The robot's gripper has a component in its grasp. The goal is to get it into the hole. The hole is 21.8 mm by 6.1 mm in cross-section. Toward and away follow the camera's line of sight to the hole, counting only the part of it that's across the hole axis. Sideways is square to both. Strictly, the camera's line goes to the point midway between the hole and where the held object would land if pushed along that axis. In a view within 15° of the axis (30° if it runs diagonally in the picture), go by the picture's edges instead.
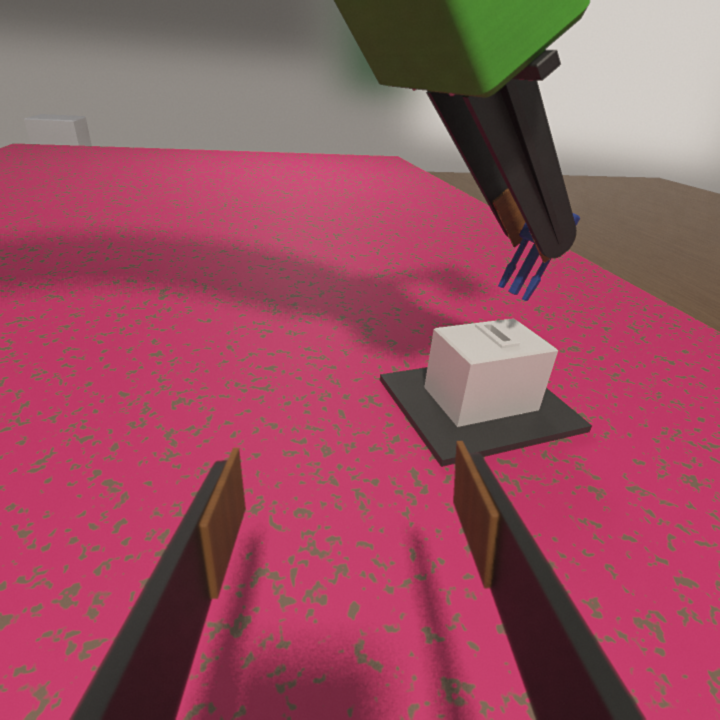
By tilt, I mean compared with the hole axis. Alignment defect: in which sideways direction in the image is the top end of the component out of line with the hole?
Right
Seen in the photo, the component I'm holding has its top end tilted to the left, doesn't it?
No
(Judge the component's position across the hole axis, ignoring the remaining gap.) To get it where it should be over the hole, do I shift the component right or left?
left
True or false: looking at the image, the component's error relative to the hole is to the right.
True
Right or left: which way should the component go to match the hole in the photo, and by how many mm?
Left, 3 mm
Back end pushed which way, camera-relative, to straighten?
Toward the camera.
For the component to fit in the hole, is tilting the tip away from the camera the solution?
Yes
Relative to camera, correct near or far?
Near
